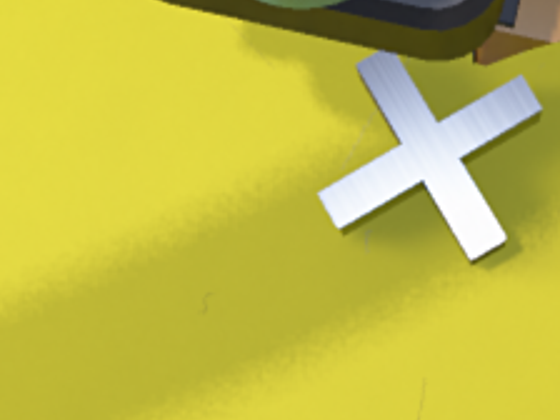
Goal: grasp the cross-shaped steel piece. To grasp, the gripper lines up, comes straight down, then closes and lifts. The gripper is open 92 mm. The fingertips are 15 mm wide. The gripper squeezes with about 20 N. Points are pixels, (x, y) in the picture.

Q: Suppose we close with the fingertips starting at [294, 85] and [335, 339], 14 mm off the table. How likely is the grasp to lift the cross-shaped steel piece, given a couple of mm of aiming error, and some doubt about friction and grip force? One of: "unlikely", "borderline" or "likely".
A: borderline
